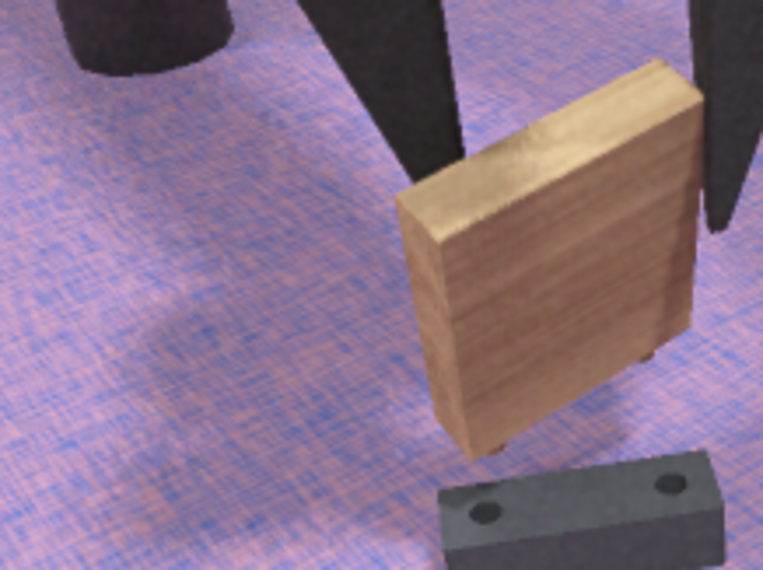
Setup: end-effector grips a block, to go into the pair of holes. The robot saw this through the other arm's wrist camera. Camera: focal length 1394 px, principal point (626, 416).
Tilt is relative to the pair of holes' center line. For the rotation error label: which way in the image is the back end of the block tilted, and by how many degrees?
Right, 2°

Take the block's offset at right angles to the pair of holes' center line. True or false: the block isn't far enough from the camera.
False

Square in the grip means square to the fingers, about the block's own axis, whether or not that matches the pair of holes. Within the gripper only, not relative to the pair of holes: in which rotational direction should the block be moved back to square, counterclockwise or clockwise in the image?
Clockwise

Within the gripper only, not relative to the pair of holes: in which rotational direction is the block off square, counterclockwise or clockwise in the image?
Counterclockwise

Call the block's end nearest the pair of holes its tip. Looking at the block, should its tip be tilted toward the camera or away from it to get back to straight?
toward

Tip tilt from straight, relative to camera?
17° away from the camera.

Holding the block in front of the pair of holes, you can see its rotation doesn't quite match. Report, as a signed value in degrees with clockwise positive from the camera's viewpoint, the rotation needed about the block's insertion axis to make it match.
+28 degrees
